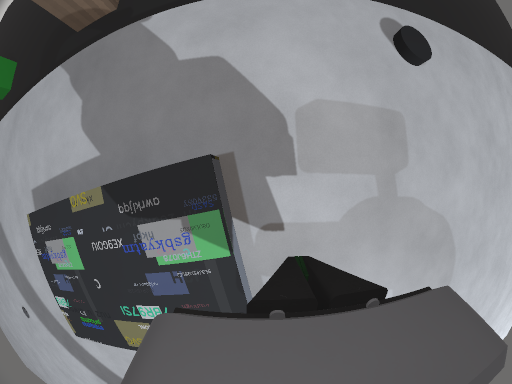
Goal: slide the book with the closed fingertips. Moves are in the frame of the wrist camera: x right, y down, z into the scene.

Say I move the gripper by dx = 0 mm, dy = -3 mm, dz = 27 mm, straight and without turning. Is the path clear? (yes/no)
no

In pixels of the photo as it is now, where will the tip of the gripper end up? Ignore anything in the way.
(290, 243)

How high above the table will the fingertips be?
-11 mm
